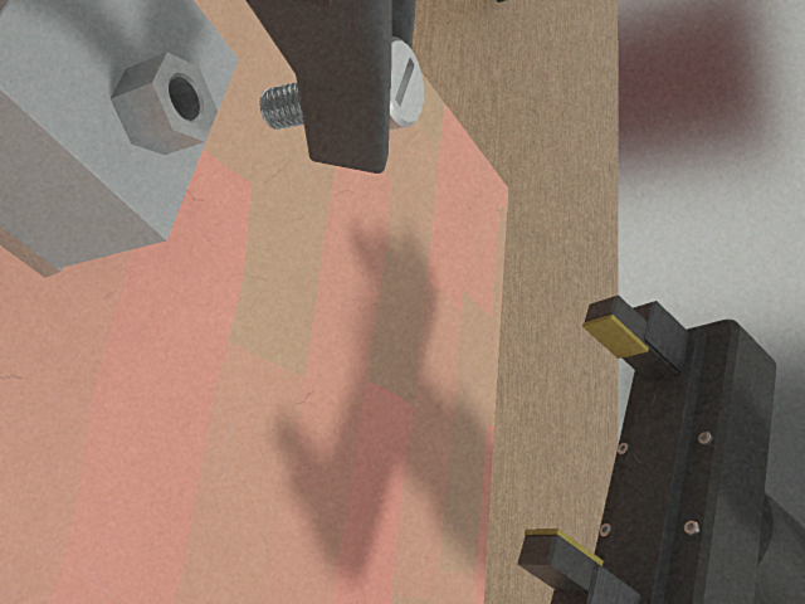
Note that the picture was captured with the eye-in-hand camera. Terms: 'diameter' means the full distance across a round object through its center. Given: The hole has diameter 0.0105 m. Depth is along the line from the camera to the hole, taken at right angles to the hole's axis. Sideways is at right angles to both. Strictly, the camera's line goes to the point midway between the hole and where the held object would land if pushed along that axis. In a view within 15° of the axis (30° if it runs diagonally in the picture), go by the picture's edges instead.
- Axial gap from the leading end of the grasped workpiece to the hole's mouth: 17 mm
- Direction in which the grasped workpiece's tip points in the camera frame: [-0.87, 0.03, 0.50]
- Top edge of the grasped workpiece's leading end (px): (265, 89)
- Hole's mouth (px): (186, 97)
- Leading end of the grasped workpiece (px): (271, 109)

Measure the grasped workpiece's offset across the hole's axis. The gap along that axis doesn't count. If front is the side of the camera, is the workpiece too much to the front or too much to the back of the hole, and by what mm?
Too much to the back, 7 mm.

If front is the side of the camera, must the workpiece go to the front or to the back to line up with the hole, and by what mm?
To the front, 7 mm.
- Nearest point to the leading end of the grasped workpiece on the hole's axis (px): (243, 77)

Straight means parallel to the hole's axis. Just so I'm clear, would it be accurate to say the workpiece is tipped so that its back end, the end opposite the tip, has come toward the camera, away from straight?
Yes

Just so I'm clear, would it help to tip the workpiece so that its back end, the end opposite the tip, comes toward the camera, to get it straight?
No

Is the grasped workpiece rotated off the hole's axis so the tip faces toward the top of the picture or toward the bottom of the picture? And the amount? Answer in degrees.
5° up

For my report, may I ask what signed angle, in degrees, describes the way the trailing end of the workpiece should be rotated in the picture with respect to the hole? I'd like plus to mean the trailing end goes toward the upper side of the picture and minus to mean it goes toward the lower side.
+5°
